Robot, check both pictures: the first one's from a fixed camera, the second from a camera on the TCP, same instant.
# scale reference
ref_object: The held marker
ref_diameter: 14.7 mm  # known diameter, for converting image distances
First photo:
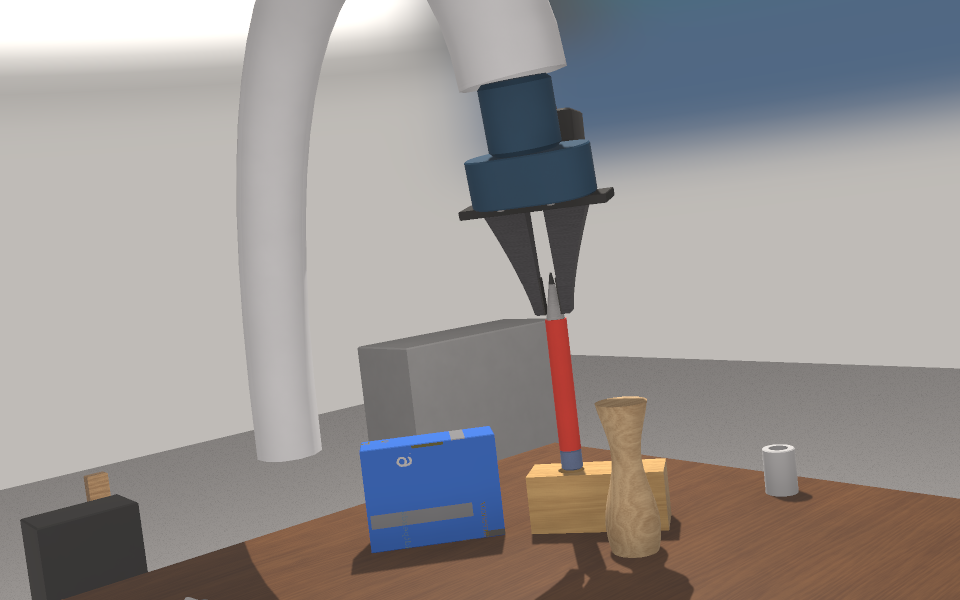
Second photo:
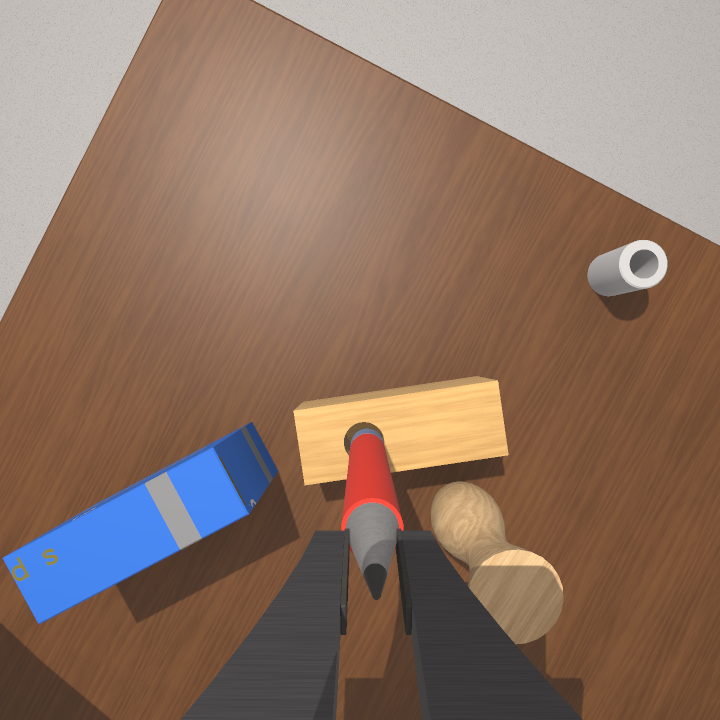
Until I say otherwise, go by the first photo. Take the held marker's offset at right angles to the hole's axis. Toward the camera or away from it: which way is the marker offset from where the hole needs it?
Toward
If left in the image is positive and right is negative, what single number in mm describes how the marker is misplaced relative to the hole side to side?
-1.0 mm
